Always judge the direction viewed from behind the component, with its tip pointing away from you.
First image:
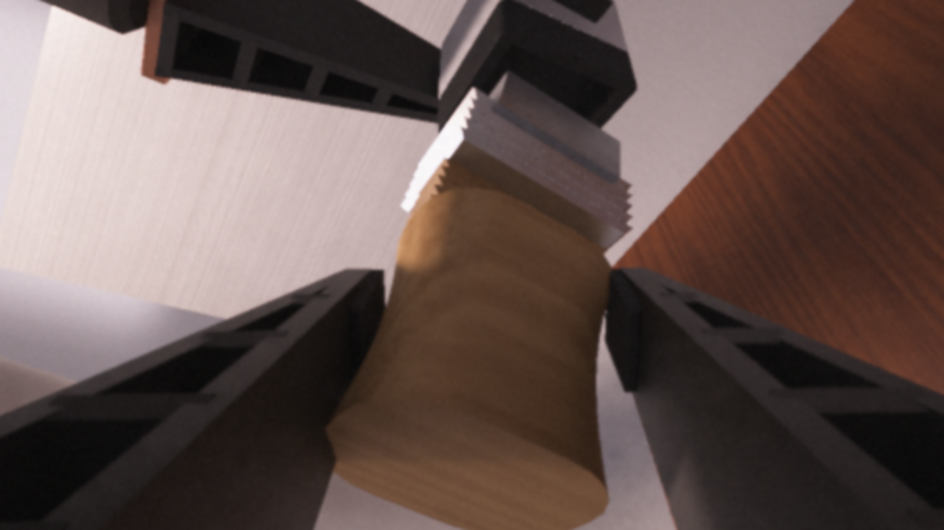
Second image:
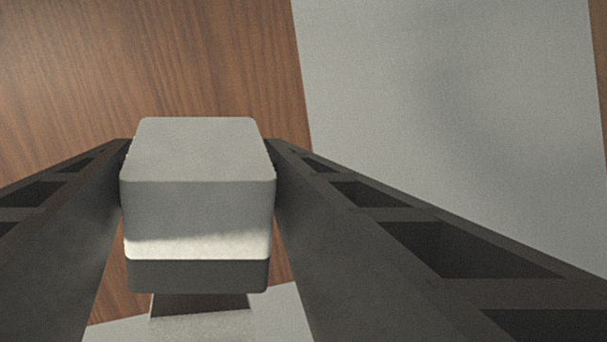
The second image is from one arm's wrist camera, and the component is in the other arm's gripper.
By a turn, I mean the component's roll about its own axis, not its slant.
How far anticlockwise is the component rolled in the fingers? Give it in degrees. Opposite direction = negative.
-31
